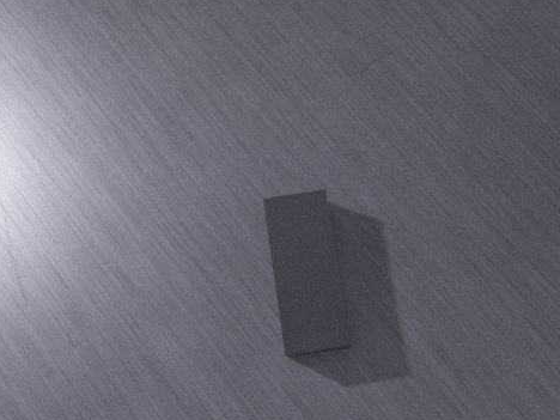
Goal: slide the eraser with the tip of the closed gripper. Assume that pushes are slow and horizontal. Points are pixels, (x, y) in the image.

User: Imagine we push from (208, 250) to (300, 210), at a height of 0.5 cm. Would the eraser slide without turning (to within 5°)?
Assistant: No
